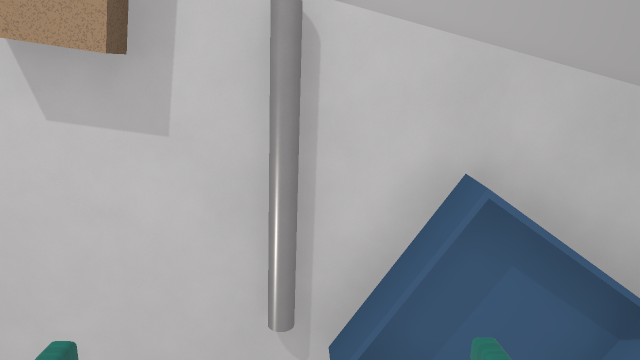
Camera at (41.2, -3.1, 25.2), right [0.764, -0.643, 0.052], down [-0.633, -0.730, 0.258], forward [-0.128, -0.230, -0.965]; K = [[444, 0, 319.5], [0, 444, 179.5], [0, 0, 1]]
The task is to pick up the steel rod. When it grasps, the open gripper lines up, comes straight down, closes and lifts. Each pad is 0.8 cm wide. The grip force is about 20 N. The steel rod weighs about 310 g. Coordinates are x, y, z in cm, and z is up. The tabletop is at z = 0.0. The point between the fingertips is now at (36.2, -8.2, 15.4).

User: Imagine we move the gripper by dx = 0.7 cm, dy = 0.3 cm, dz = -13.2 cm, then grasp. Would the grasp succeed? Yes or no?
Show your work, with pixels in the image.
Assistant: Open fingertips: (200, 184) and (386, 186)
Their height above the table: 2.2 cm
Way in: clear.
Between the pads: nothing. They close 0.6 cm short of it.
Answer: No

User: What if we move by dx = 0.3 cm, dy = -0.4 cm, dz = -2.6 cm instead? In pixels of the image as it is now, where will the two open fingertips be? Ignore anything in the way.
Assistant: (137, 300) and (456, 299)

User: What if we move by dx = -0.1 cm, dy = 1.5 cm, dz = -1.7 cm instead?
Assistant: (62, 282) and (415, 281)
